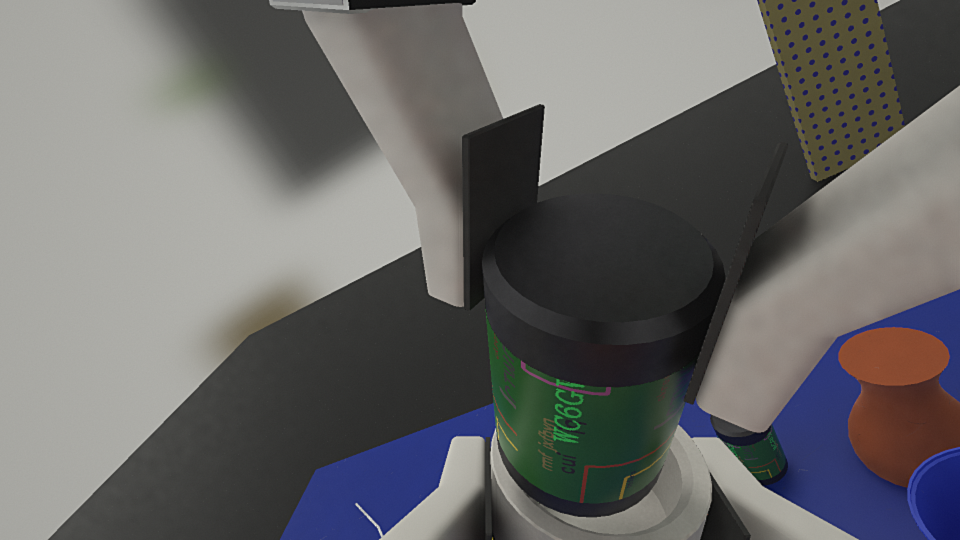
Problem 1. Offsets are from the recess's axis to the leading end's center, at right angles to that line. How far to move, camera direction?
5 mm away from the camera.
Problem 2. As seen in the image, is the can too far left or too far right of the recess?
Too far left
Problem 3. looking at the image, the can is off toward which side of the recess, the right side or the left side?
the left side
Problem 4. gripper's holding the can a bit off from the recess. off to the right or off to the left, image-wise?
to the left
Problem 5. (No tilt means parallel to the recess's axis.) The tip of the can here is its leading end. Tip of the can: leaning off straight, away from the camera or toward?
Away
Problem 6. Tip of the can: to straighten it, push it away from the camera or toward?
Toward
